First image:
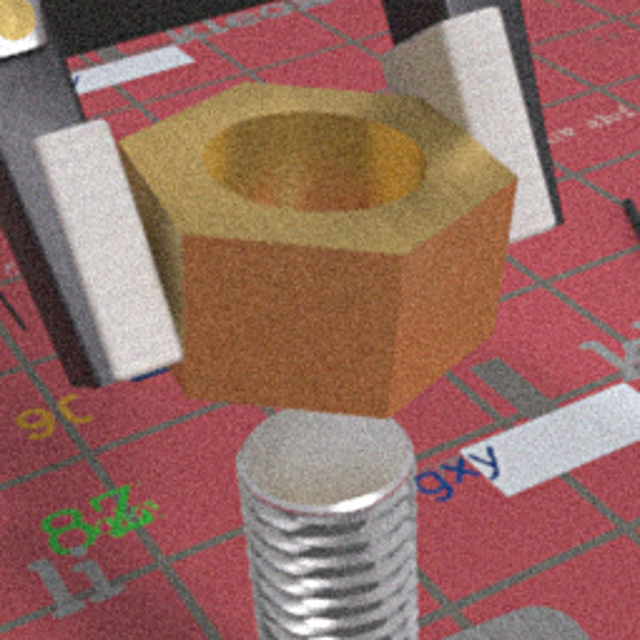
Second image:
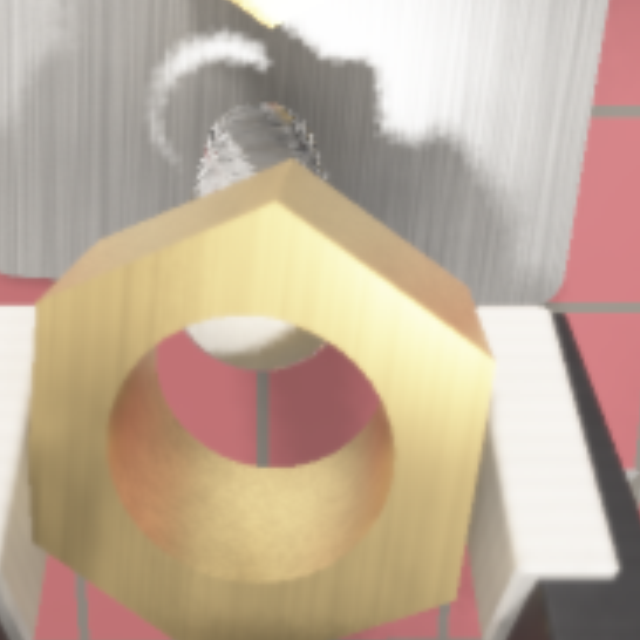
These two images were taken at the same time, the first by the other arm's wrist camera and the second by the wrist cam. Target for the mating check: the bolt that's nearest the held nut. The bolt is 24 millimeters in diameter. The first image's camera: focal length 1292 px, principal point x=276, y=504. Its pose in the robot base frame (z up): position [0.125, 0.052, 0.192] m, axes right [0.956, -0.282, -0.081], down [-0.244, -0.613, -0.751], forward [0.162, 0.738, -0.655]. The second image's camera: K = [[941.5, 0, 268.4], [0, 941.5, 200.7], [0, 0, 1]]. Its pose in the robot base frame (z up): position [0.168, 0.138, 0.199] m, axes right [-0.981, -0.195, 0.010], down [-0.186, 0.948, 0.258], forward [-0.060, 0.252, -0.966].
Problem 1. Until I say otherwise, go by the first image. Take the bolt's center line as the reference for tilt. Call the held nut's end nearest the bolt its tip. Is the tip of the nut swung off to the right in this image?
No.
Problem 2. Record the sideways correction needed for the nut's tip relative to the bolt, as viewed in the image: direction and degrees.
Right, 6°
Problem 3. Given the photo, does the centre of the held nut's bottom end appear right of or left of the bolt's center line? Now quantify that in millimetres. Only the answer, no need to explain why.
1 mm left
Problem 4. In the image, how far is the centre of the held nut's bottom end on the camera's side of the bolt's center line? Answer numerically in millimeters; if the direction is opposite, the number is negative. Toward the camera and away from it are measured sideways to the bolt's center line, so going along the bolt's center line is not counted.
0
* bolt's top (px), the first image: x=325, y=450
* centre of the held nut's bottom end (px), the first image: x=307, y=317
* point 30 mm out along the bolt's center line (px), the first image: x=310, y=248
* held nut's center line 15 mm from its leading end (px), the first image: x=313, y=203
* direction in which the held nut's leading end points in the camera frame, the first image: [-0.03, 0.76, 0.65]
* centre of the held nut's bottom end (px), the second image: x=270, y=361
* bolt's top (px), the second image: x=260, y=291
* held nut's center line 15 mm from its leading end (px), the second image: x=255, y=425
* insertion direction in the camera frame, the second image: [-0.01, -0.26, 0.97]
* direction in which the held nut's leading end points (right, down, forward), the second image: [0.09, -0.22, 0.97]
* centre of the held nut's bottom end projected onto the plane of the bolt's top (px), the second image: x=268, y=292
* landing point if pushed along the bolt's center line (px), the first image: x=317, y=452
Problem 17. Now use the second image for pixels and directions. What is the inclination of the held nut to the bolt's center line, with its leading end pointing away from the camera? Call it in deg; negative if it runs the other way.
2
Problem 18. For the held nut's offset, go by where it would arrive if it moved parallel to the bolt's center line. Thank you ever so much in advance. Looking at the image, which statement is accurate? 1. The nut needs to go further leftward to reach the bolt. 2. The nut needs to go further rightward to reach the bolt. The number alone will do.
1
